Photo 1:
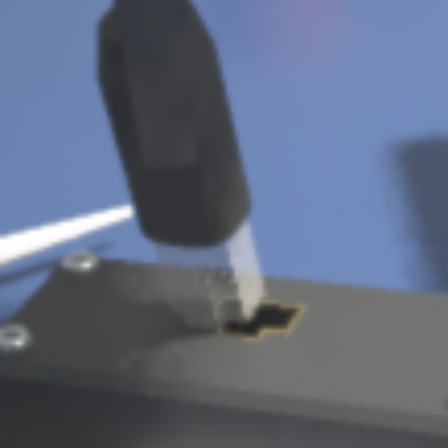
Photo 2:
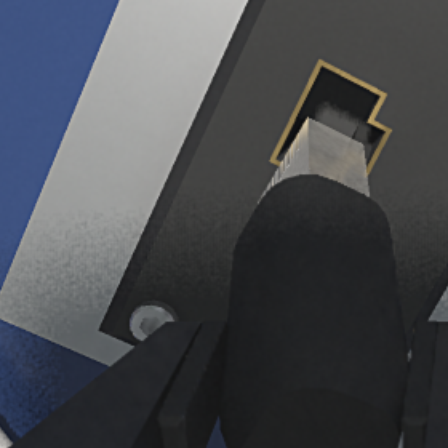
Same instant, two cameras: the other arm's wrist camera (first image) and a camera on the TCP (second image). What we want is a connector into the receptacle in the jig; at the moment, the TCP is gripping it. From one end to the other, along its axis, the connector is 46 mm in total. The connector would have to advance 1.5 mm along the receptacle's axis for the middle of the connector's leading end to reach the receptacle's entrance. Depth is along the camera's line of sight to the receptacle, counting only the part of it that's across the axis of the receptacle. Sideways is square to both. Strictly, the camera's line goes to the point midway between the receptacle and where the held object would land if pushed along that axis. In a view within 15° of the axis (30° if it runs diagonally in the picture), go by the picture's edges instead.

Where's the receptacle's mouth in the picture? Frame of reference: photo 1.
(253, 315)

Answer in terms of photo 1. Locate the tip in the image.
(218, 304)

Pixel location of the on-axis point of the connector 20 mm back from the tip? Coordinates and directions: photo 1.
(189, 189)

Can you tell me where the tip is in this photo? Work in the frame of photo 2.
(310, 173)

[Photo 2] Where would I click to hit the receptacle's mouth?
(327, 127)

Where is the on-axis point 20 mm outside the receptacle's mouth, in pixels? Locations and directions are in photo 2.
(298, 197)

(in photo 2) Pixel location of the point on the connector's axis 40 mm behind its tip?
(316, 403)

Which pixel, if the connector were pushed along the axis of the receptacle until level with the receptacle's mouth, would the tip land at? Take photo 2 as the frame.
(312, 168)

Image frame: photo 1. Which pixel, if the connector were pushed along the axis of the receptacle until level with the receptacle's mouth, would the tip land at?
(219, 313)

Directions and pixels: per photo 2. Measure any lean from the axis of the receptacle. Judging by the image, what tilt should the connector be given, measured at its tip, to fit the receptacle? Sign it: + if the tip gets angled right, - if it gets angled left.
10°

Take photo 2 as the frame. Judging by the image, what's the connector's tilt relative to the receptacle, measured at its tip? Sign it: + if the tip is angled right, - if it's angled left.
-10°

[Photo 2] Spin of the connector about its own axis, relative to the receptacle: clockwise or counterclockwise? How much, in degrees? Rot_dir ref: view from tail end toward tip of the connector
clockwise, 3°

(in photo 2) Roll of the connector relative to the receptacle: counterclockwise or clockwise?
clockwise

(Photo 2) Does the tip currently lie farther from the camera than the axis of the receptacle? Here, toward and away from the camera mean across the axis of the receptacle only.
yes

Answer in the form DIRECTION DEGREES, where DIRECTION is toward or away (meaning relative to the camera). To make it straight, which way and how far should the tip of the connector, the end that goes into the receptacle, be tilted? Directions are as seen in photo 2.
away 2

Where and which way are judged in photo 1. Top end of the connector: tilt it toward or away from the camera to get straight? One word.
away

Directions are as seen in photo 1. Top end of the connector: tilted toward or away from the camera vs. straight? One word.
toward
